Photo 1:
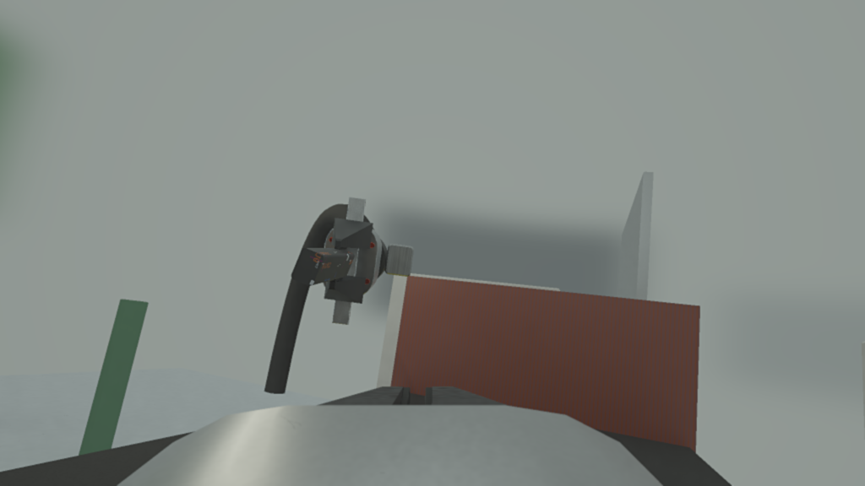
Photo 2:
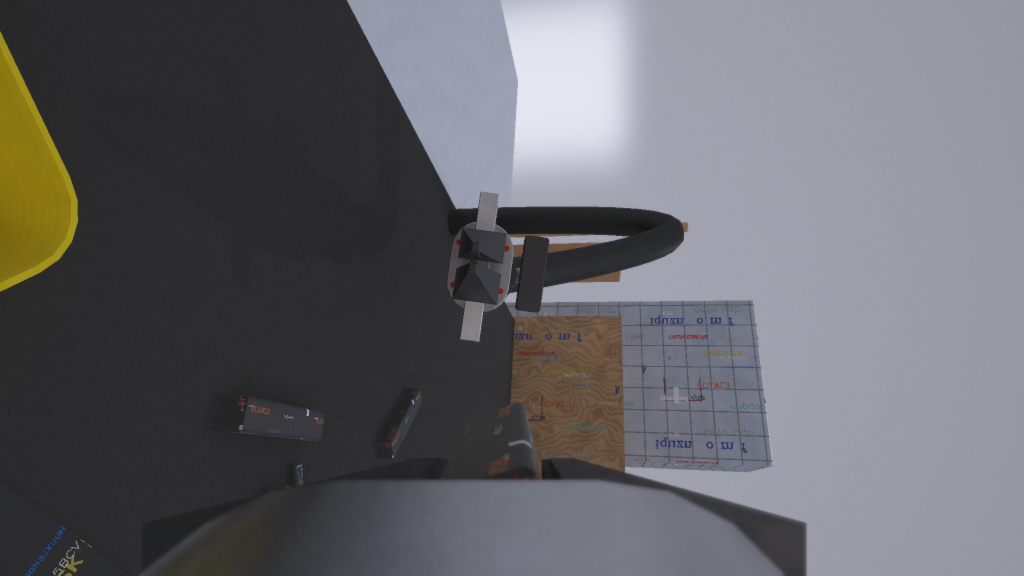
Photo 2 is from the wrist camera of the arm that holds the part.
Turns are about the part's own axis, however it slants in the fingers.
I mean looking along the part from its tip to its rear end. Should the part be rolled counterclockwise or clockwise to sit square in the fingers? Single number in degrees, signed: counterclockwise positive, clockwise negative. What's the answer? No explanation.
15
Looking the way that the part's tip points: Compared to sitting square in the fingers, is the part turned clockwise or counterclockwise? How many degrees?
counterclockwise, 15°
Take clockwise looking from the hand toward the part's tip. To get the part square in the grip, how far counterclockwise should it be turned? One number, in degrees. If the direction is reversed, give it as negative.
-15
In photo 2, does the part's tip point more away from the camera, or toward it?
away
